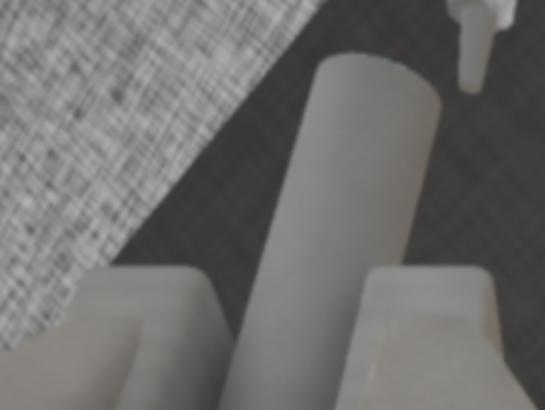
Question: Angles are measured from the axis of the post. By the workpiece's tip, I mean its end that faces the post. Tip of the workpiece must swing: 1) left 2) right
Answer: 1

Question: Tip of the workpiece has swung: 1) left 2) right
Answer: 2

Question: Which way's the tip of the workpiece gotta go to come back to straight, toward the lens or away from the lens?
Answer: Toward

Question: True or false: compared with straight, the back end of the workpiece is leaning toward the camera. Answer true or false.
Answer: true

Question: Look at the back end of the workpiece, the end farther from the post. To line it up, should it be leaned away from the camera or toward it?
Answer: Away

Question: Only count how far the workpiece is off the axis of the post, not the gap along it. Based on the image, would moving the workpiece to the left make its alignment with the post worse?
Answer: Yes

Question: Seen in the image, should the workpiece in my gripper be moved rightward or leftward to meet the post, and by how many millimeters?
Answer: Rightward, 7.5 mm

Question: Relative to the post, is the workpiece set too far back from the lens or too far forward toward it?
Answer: Too far back from the lens, 2.1 mm.
